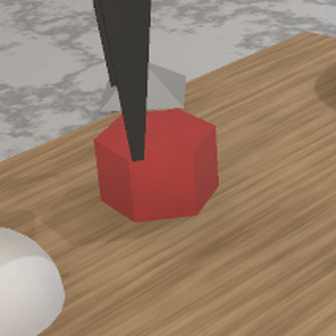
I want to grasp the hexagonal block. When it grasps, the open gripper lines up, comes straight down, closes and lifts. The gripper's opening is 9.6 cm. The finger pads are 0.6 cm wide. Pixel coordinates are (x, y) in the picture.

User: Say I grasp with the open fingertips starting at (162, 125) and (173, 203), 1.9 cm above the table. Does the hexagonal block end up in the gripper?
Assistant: Yes.
